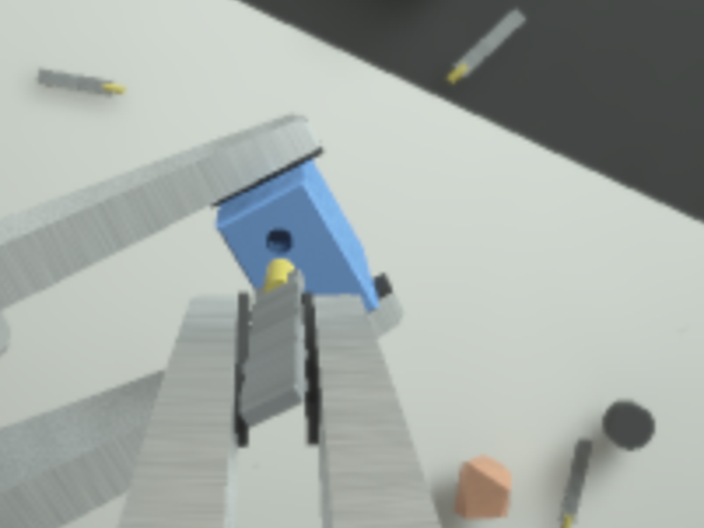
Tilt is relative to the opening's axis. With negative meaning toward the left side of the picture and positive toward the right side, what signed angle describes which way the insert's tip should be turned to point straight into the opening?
-1.6°
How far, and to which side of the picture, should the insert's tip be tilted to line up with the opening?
1.6° to the left
